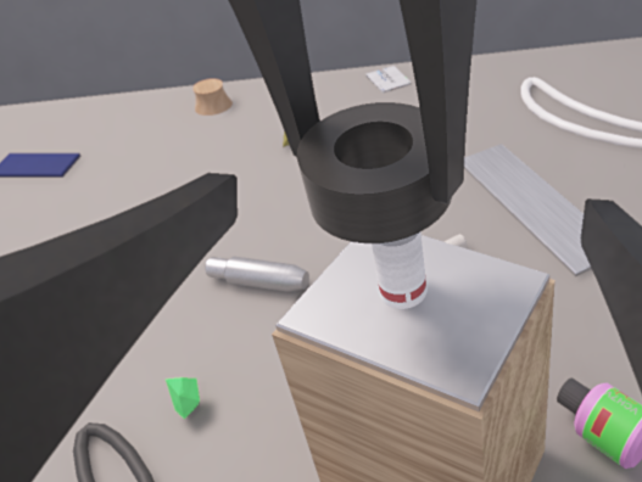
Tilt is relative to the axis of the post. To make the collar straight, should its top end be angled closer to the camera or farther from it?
It should be angled farther from the camera.
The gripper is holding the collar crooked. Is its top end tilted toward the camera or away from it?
toward
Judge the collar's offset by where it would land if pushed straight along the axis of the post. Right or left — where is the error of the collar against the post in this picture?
Left
